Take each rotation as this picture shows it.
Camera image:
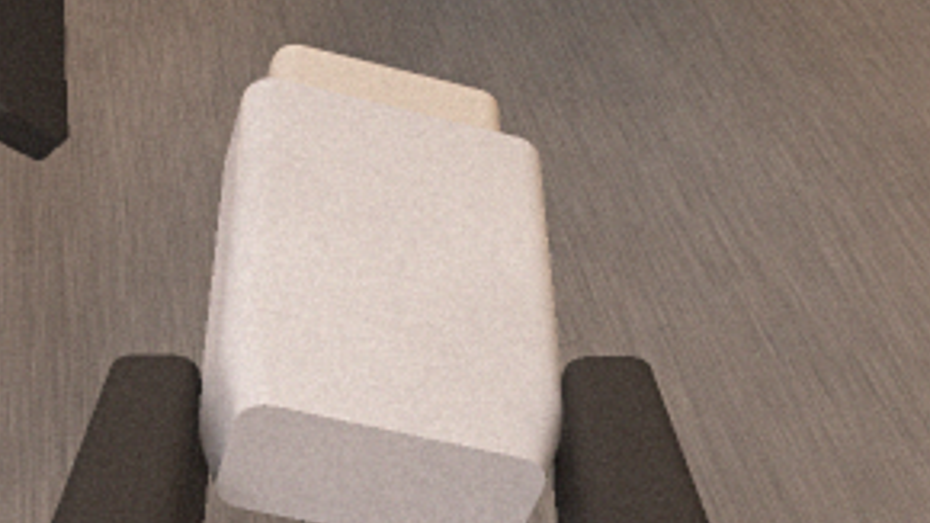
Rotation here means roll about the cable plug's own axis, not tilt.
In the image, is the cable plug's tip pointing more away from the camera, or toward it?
away
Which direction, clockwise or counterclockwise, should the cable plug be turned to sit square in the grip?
counterclockwise
